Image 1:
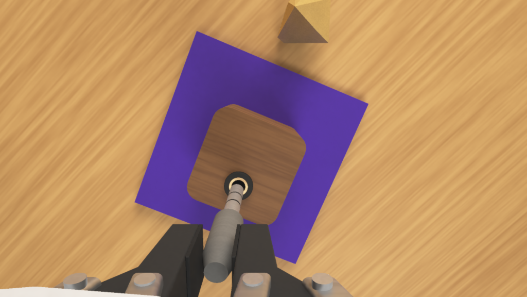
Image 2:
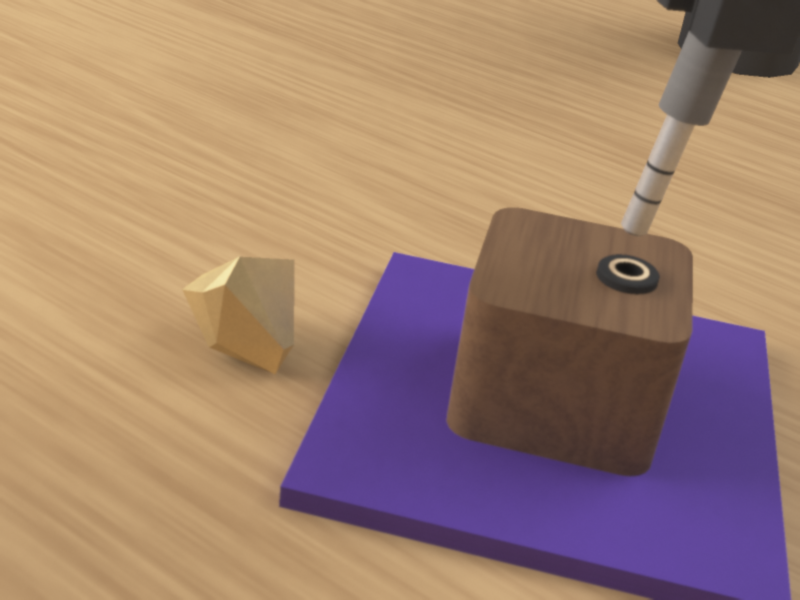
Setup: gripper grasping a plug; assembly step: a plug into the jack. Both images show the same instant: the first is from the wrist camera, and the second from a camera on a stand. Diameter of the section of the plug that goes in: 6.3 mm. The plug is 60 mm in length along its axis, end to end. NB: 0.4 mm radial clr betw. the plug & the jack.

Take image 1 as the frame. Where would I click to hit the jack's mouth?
[238, 186]
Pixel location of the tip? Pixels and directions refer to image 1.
[237, 189]
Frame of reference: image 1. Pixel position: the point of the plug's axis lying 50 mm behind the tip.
[220, 252]
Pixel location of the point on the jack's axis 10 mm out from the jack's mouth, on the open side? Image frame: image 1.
[236, 192]
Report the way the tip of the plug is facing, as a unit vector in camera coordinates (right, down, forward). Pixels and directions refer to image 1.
[0.03, -0.30, 0.95]
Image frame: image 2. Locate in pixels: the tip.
[632, 231]
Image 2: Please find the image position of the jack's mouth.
[629, 269]
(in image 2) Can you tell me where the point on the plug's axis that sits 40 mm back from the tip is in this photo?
[702, 70]
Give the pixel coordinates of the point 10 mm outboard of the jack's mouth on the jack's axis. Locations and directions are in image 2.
[638, 232]
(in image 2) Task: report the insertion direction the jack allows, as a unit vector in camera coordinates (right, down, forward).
[-0.11, 0.84, 0.54]
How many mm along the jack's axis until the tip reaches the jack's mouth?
10.2 mm
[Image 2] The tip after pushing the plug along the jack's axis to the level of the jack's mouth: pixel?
[623, 269]
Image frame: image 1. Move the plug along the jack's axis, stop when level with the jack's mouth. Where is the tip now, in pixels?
[238, 183]
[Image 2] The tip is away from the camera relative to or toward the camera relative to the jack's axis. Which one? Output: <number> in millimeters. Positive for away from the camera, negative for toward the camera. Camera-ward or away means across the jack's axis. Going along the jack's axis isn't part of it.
-0.6
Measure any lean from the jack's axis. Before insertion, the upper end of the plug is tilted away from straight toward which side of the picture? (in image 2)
Right
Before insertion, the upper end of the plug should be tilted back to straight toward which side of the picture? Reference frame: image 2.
Left
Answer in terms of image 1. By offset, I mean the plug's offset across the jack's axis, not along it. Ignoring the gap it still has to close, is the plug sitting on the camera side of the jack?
Yes
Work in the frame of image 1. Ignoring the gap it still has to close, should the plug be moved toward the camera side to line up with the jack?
No
